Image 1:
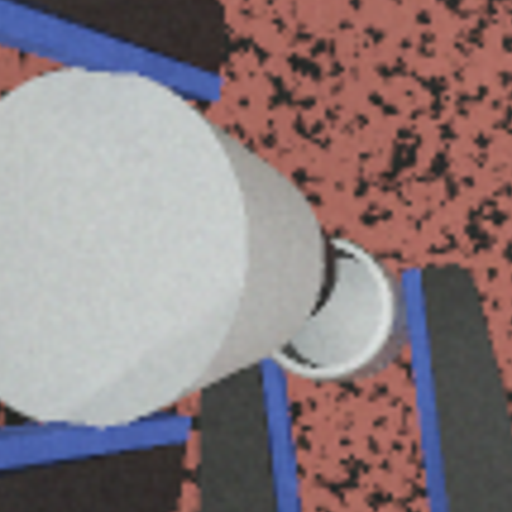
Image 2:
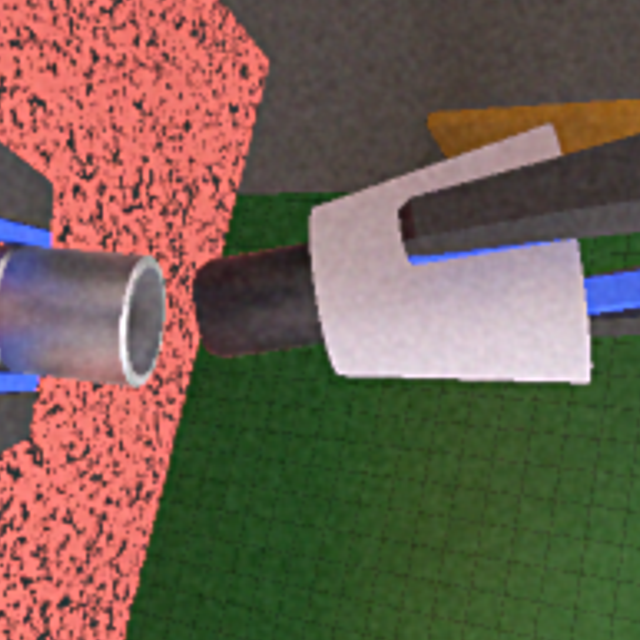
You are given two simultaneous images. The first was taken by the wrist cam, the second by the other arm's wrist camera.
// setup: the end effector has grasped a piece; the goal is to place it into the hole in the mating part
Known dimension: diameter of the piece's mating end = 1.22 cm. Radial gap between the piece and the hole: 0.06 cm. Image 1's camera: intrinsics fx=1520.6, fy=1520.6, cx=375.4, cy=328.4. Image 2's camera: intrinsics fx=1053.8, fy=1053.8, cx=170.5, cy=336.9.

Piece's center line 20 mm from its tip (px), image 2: [369, 284]
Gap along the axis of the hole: 6 mm
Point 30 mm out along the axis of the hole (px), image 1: [273, 288]
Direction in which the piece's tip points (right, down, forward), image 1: [0.34, 0.00, 0.94]
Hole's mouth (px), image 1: [321, 306]
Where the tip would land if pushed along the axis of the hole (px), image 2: [158, 306]
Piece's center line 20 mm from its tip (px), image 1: [205, 259]
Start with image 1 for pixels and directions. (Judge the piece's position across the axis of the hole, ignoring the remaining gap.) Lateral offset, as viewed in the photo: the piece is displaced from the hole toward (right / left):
Left
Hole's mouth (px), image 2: [146, 321]
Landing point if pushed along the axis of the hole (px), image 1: [298, 272]
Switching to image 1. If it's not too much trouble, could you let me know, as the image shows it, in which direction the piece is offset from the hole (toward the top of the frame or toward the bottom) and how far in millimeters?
Toward the top of the frame, 4 mm
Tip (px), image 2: [205, 310]
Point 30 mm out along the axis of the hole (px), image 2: [399, 347]
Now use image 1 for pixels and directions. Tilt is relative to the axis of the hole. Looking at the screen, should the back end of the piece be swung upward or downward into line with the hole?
upward
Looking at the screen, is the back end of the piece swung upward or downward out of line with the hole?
downward
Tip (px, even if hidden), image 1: [289, 267]
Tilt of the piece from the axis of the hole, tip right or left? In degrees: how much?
14° right
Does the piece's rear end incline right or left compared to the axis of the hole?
Left
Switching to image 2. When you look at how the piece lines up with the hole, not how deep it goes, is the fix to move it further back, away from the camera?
No
